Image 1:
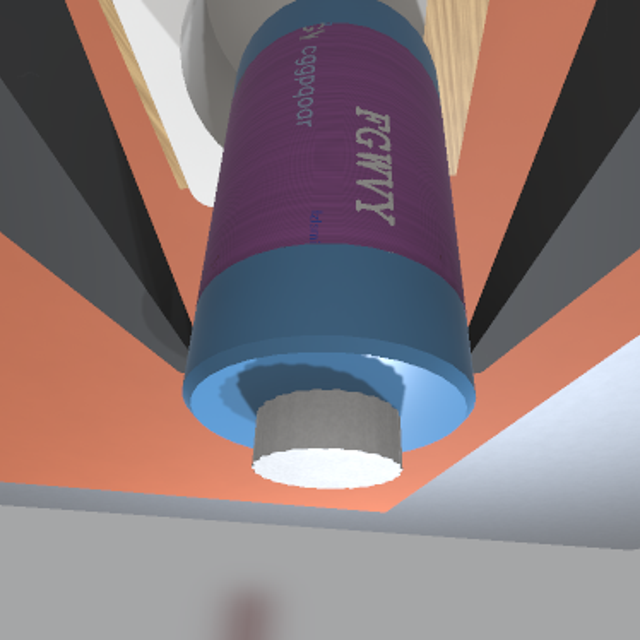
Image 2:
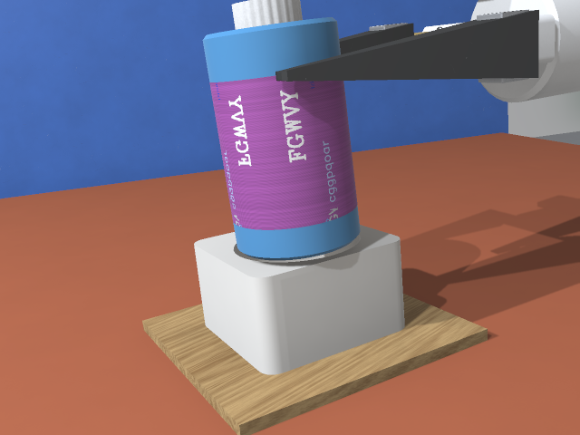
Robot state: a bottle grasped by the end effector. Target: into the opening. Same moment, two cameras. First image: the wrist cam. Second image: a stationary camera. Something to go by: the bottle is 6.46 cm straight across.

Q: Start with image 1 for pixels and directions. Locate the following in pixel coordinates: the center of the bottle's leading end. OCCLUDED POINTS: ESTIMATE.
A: (336, 111)
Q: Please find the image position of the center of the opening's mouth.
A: (292, 85)
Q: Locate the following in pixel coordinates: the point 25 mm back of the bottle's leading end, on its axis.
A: (335, 165)
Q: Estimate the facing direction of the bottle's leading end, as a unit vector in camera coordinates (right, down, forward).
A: [0.02, -0.91, 0.41]
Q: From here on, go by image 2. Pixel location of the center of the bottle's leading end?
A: (298, 239)
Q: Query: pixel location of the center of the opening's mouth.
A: (296, 241)
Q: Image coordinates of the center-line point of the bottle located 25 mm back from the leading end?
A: (292, 193)
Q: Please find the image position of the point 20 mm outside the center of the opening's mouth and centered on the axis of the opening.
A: (293, 206)
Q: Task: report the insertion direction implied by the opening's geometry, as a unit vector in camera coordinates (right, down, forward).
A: [0.10, 0.97, 0.24]
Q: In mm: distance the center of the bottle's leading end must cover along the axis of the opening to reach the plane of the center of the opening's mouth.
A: 5.3 mm
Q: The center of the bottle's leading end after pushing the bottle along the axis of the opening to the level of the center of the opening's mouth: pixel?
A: (299, 249)
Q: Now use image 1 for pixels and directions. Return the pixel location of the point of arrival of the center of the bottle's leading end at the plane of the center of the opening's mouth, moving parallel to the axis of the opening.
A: (336, 102)
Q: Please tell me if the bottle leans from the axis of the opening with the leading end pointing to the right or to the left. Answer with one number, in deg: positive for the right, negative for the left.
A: -1
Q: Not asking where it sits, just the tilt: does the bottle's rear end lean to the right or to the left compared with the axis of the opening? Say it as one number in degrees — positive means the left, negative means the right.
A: -1
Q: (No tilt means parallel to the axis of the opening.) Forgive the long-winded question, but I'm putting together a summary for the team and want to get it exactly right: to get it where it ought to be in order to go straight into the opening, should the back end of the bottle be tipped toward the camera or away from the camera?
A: Toward
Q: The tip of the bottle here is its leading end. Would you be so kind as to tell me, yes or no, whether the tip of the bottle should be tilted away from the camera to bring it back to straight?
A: Yes
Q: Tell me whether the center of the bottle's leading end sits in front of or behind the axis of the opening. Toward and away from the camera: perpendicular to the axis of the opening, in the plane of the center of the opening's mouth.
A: behind
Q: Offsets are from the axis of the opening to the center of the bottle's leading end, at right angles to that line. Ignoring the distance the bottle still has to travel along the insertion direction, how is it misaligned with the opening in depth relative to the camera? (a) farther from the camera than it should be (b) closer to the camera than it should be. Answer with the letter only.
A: a
